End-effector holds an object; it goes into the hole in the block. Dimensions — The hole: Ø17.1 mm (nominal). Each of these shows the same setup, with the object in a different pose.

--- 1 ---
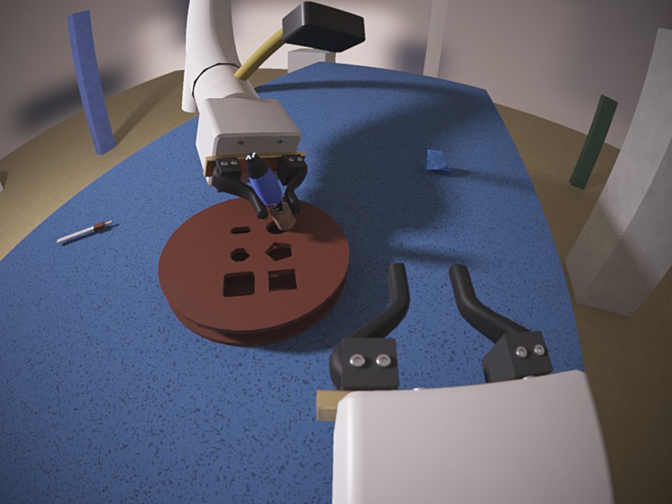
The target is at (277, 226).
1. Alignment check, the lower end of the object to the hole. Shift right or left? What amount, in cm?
0.8 cm left
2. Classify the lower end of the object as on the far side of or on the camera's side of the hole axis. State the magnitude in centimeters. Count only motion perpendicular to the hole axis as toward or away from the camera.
0.0 cm
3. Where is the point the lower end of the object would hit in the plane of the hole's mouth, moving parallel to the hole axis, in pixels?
(287, 226)

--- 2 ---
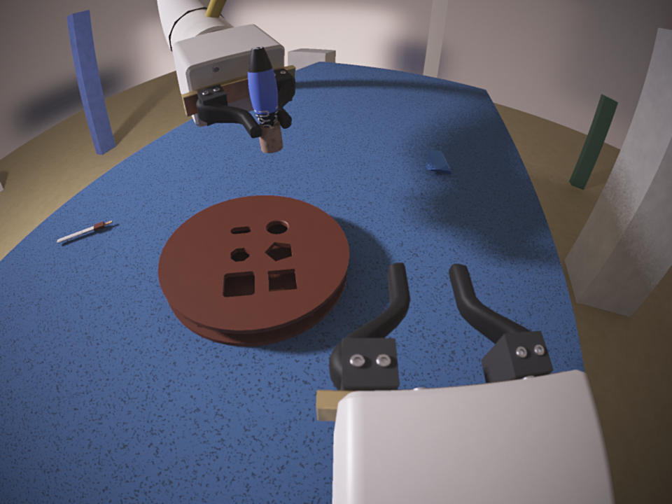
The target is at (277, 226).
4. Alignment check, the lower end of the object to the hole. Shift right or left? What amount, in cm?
0.0 cm
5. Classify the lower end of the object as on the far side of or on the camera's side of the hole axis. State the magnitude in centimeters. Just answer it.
0.0 cm
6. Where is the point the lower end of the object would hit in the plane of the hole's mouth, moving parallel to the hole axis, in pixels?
(277, 226)

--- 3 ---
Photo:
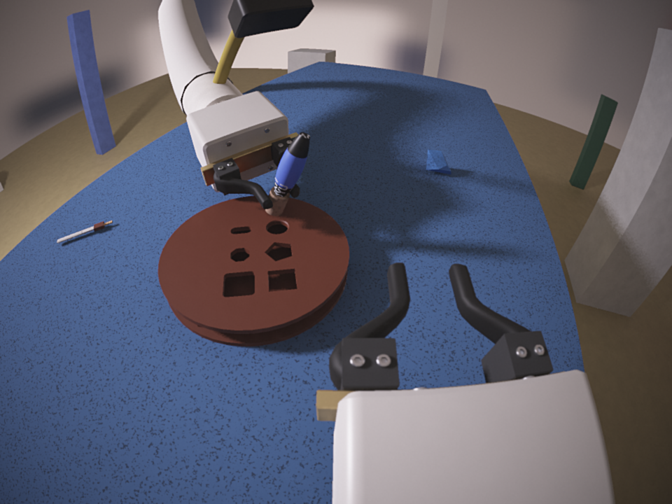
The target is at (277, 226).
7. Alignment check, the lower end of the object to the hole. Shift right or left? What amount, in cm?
0.2 cm right
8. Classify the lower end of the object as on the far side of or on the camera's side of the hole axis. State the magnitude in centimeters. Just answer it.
0.7 cm to the far side
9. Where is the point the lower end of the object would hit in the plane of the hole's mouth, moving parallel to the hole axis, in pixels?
(274, 222)

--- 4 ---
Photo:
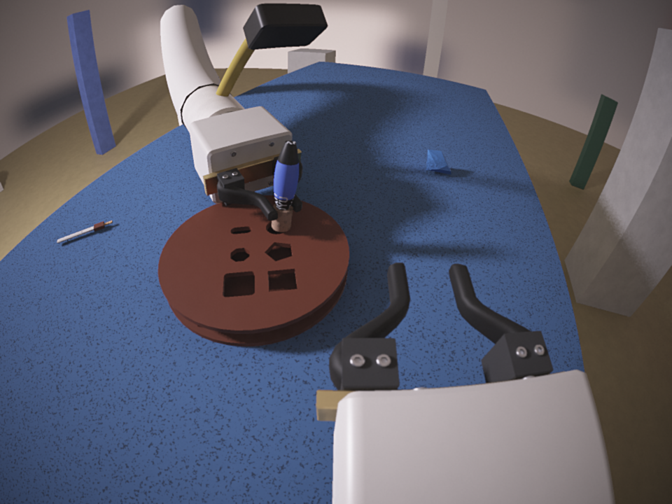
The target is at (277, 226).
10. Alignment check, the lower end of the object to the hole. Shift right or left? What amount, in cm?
0.3 cm left
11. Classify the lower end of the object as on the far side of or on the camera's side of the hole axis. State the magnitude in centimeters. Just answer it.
0.3 cm to the camera's side
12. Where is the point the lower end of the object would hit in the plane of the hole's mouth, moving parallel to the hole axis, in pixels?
(281, 229)

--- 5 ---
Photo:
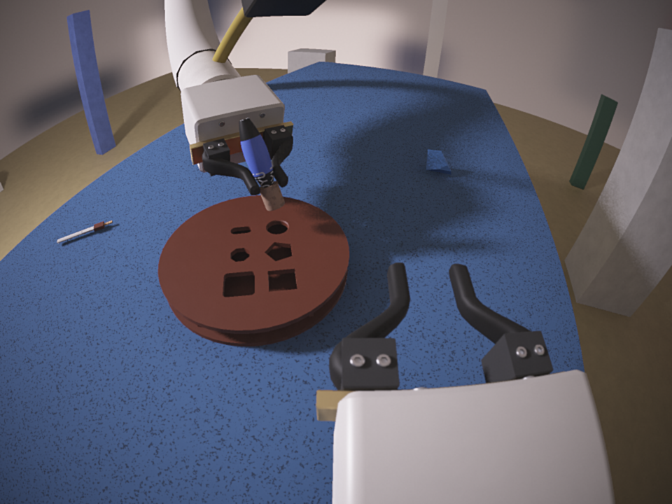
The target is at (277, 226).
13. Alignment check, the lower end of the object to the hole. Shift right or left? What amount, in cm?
0.0 cm
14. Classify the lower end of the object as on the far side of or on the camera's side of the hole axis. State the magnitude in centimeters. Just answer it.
0.0 cm
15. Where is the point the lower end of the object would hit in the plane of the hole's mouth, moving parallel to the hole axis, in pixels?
(277, 227)

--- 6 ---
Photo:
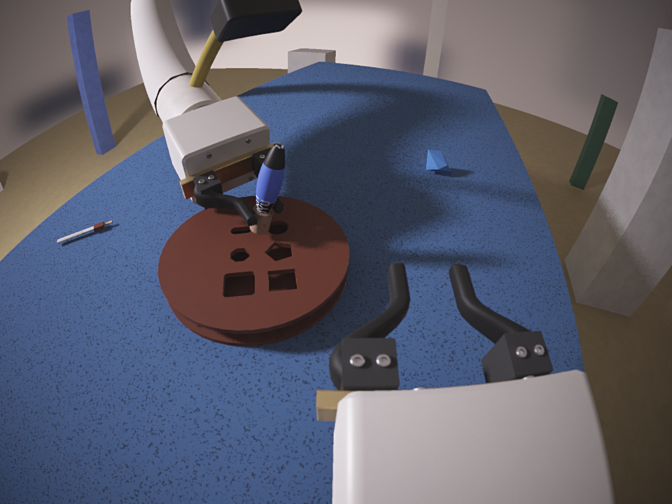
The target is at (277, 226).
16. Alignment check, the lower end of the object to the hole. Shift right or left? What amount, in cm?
1.4 cm right
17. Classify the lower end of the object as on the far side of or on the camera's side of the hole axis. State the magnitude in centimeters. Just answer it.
0.7 cm to the camera's side
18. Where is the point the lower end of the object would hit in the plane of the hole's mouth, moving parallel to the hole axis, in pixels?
(259, 234)

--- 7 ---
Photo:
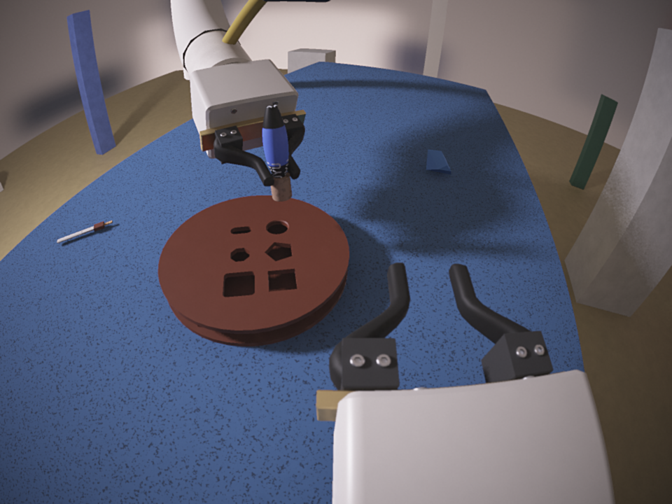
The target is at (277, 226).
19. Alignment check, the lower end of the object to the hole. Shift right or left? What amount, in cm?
0.5 cm left
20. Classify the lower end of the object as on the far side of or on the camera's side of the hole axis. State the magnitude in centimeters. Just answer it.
0.2 cm to the far side
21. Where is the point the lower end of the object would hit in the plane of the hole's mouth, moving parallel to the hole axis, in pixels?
(284, 224)

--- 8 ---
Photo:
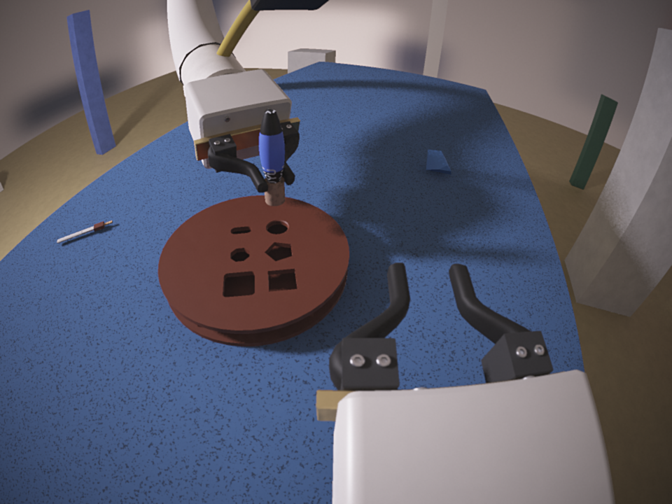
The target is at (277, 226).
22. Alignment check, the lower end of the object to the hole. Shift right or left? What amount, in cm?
0.0 cm
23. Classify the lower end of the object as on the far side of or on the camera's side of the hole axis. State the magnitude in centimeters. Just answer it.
0.0 cm
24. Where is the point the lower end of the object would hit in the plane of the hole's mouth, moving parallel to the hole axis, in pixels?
(277, 226)
